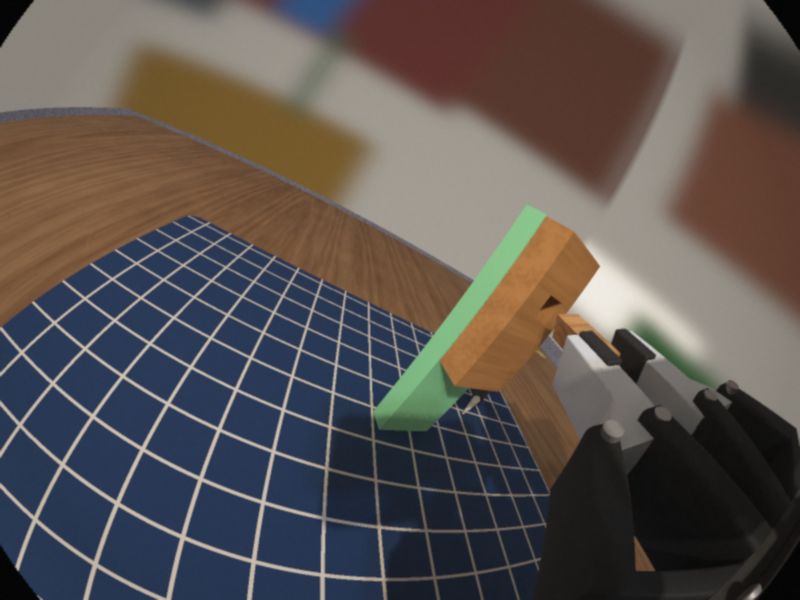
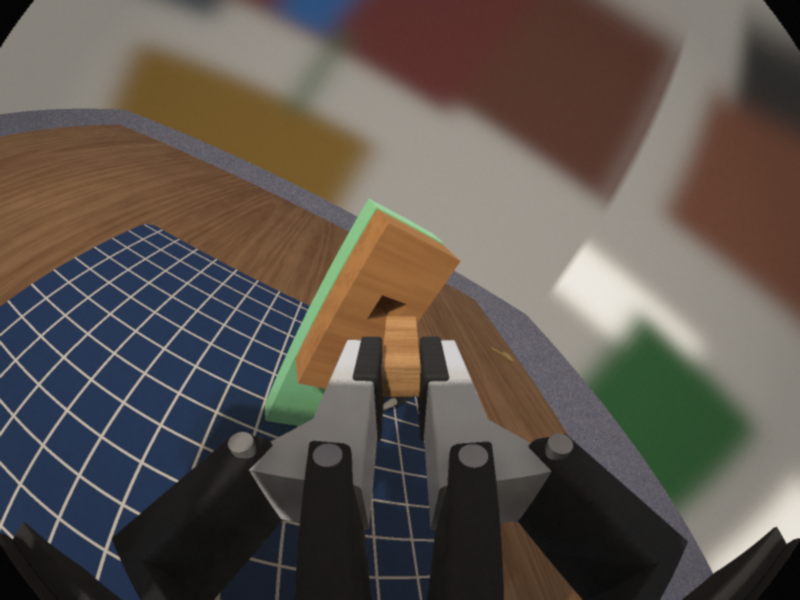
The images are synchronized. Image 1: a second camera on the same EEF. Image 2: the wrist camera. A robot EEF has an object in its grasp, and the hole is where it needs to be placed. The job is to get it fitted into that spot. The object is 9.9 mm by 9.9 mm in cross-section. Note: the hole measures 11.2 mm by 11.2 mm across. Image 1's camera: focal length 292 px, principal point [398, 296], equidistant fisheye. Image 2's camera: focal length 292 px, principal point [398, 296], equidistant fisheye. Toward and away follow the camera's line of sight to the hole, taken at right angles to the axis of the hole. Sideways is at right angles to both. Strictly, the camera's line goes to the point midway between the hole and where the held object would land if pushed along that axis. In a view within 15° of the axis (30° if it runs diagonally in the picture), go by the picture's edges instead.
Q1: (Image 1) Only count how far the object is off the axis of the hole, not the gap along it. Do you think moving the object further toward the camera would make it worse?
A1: No
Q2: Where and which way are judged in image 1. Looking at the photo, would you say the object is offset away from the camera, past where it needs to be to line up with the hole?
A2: Yes
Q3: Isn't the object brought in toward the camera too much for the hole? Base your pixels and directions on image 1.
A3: No
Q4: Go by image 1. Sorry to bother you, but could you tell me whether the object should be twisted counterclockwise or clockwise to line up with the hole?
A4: Clockwise
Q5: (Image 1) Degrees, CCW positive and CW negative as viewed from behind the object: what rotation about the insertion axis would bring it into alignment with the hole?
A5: -31°
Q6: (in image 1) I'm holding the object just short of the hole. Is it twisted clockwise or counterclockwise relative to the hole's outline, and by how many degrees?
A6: Counterclockwise, 31 degrees.
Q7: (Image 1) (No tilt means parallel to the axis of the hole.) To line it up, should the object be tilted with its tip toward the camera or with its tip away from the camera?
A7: Tilt it 22° with its tip toward the camera.
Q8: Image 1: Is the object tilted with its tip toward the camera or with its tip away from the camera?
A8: It's tilted 22° with its tip away from the camera.
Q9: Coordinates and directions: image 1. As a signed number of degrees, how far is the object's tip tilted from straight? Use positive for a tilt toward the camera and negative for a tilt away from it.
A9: -22°
